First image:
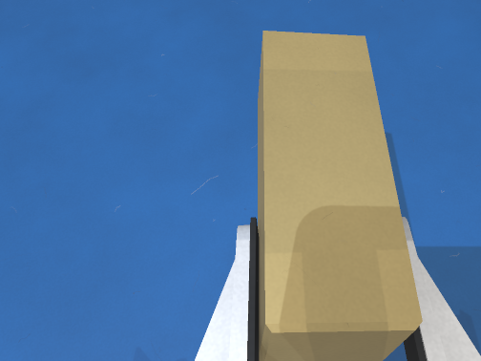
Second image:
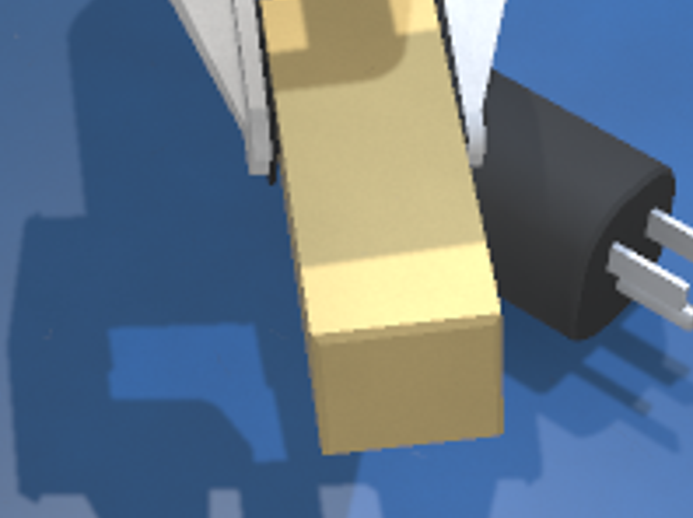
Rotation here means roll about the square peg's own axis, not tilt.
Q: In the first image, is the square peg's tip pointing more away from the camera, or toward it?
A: away
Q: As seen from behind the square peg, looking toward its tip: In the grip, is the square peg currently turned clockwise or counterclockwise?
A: clockwise
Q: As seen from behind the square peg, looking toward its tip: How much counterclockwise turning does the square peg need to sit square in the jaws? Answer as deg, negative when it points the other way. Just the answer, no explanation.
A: 7
